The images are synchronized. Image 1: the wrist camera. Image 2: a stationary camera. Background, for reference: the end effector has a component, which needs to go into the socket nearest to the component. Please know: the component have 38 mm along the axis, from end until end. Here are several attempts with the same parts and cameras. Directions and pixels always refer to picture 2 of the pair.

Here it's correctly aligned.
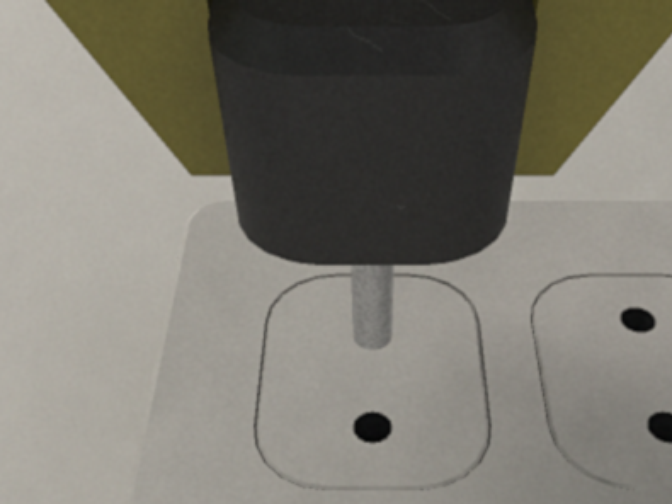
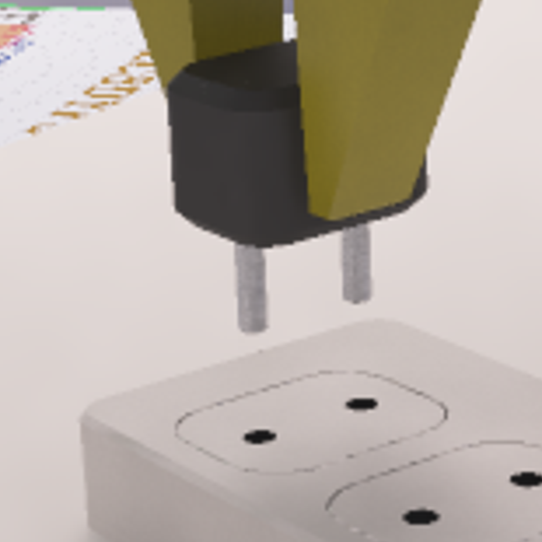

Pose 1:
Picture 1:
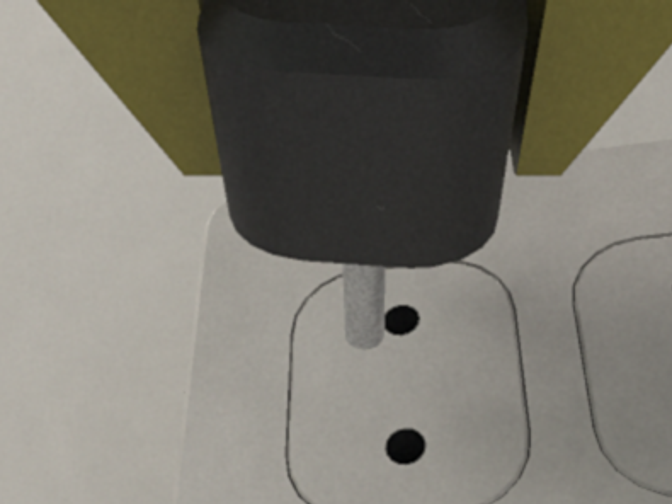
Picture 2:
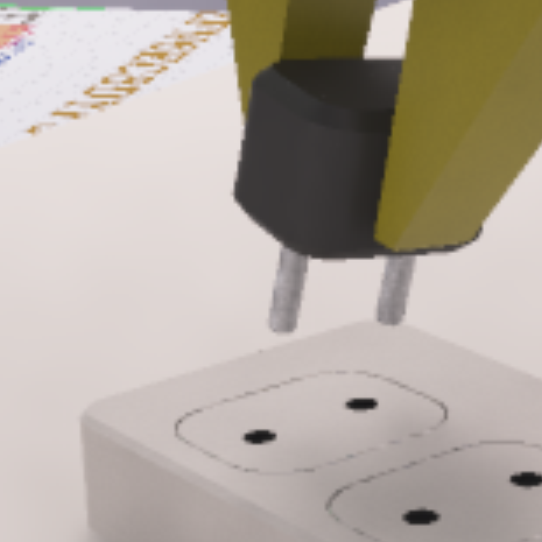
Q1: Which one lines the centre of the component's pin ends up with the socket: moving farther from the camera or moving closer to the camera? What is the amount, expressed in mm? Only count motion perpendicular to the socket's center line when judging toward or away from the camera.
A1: 5.1 mm closer
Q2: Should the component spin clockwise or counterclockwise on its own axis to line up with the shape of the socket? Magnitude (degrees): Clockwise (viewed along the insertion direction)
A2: 6 deg counterclockwise
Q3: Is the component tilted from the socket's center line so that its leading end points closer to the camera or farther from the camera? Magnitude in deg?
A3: 3 deg farther
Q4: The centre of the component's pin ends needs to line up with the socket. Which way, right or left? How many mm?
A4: 4.2 mm left
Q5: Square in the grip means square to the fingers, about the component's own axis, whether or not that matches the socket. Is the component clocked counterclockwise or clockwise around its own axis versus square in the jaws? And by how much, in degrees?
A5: 6 deg clockwise
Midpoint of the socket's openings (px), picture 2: (311, 420)
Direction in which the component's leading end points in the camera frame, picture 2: [-0.15, 0.90, 0.40]

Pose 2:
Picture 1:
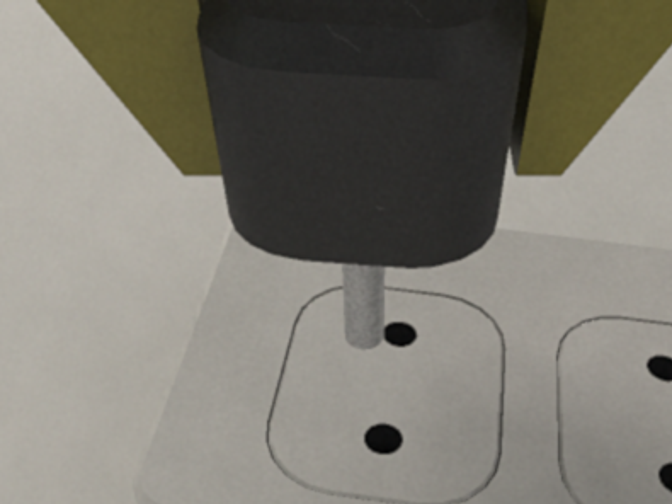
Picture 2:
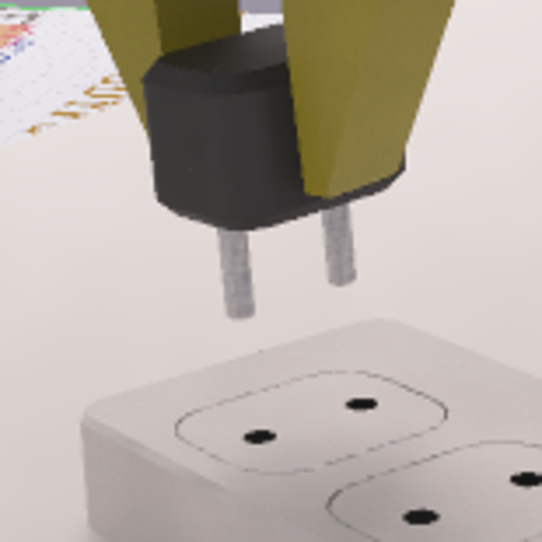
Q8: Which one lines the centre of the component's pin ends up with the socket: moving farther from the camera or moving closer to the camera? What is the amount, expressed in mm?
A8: 2.9 mm closer
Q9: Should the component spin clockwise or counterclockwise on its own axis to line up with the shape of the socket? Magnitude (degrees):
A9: 2 deg clockwise
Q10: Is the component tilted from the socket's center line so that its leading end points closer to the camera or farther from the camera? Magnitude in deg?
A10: 1 deg closer
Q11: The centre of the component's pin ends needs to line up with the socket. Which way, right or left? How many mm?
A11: 1.9 mm right
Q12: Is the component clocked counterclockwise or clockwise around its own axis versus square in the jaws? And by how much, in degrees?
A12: 6 deg clockwise
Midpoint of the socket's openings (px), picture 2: (311, 420)
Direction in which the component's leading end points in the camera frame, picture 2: [0.11, 0.94, 0.33]

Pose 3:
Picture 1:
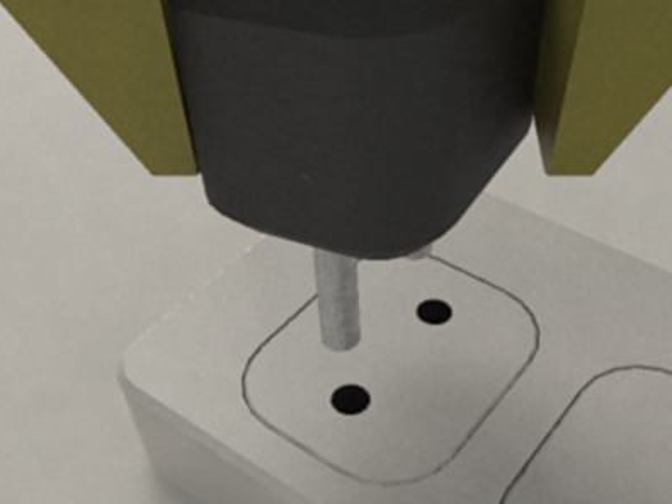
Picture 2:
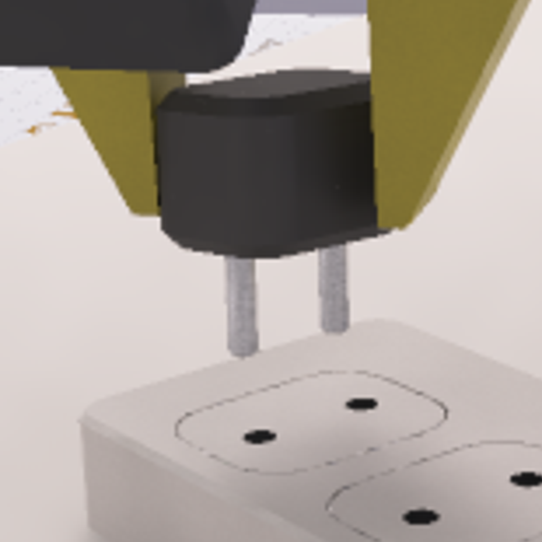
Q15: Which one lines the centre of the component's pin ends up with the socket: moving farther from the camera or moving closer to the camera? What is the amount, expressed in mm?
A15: 1.6 mm farther
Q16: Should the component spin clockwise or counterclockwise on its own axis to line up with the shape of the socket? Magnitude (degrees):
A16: 9 deg clockwise
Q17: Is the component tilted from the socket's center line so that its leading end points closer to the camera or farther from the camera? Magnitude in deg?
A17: 8 deg closer
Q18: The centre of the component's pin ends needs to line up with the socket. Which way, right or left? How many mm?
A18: 2.6 mm right
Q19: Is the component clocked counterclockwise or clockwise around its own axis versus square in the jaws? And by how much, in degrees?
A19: 27 deg clockwise
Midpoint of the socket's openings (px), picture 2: (311, 420)
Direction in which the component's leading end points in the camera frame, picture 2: [0.05, 0.97, 0.22]
